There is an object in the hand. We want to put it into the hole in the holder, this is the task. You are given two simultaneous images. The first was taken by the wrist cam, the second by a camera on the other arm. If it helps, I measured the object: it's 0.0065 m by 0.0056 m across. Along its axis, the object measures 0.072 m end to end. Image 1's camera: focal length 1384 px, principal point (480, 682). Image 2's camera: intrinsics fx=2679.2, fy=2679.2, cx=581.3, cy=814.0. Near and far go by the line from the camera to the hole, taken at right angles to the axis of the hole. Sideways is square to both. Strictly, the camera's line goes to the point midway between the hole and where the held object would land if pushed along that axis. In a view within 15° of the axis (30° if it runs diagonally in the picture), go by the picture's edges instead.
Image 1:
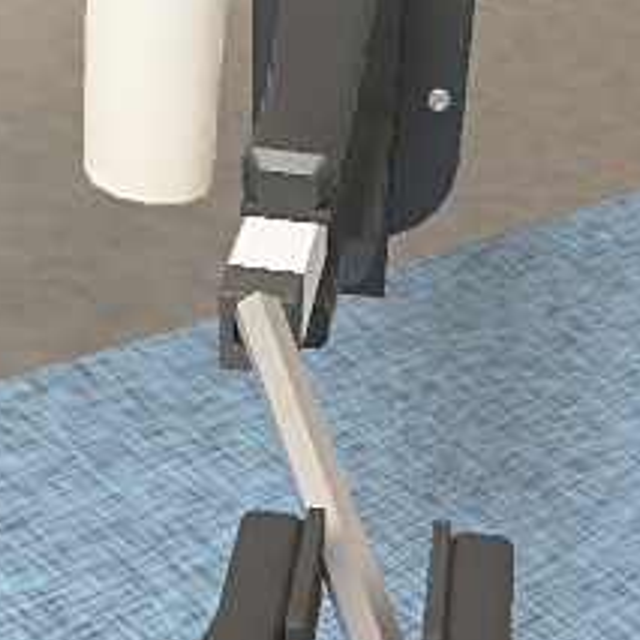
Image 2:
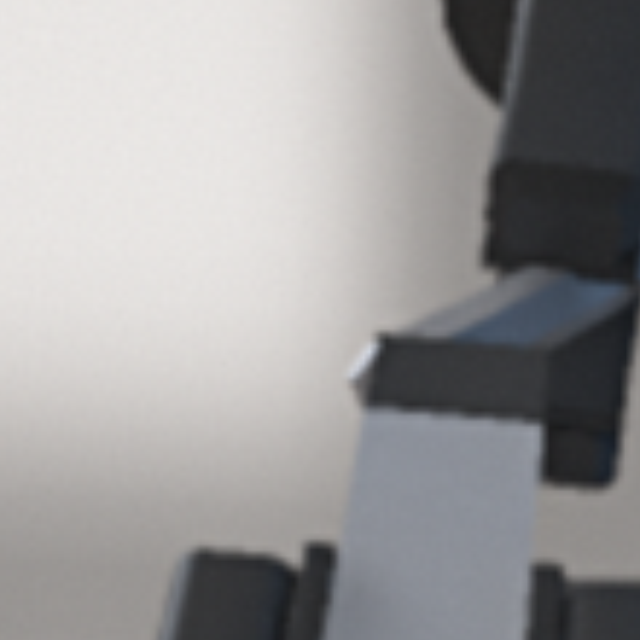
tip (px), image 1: (257, 308)
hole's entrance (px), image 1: (256, 335)
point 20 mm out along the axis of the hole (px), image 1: (232, 411)
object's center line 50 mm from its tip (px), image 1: (361, 606)
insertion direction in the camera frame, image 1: [0.03, -0.66, 0.75]
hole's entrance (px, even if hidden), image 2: (459, 401)
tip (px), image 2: (391, 386)
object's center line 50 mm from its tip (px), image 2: (576, 288)
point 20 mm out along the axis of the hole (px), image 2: (478, 246)
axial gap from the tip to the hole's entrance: 1.4 mm
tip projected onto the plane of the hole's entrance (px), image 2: (389, 398)
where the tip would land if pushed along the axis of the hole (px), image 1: (258, 303)
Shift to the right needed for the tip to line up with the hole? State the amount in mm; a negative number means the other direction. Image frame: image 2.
+4.7
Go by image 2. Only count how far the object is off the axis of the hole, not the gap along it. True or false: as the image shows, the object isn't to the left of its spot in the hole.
False
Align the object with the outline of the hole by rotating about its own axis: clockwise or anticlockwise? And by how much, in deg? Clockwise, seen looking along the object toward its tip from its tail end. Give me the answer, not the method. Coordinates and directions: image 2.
0 deg
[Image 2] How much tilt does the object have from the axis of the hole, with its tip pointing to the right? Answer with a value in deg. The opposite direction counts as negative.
-16
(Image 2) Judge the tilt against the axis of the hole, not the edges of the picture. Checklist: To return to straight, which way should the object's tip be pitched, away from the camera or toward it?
The tip should be pitched 21° away from the camera.
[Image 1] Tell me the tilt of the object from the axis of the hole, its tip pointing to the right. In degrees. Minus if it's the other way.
-25
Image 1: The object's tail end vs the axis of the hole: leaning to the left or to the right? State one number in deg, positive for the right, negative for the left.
+25
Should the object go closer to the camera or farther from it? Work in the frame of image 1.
Farther
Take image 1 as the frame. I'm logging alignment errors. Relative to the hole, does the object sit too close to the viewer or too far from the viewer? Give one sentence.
It sits too close to the viewer.
